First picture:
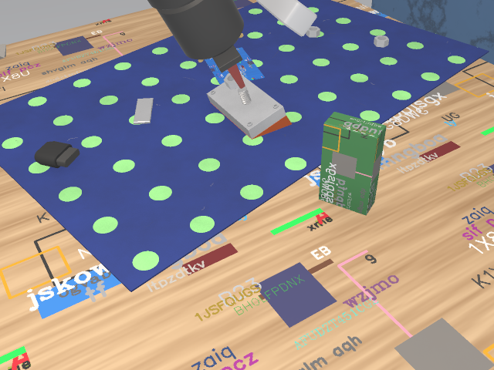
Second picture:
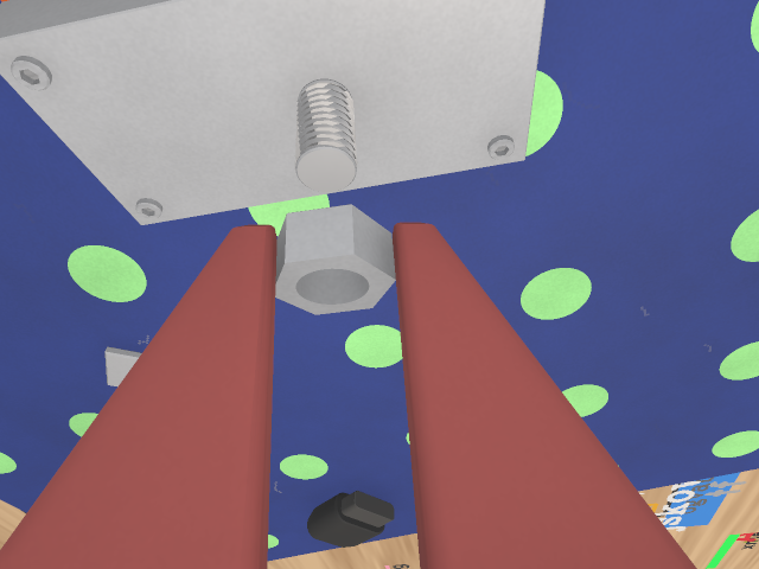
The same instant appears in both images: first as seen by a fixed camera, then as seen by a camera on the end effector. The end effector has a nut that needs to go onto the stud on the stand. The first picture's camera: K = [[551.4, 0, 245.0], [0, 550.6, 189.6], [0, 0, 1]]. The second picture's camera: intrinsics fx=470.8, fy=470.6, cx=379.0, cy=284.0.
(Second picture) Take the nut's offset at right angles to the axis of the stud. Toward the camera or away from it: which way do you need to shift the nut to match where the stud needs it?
Toward
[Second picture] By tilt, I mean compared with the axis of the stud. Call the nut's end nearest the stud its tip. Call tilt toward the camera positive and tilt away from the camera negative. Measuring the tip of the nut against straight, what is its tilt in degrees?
+3°
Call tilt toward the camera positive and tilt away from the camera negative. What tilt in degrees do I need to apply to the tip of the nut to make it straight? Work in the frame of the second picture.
-3°
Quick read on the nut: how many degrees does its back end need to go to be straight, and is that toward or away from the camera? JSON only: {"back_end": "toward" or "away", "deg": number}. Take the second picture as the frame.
{"back_end": "toward", "deg": 3}
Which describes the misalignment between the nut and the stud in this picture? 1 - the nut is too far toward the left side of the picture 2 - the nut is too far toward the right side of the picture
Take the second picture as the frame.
2
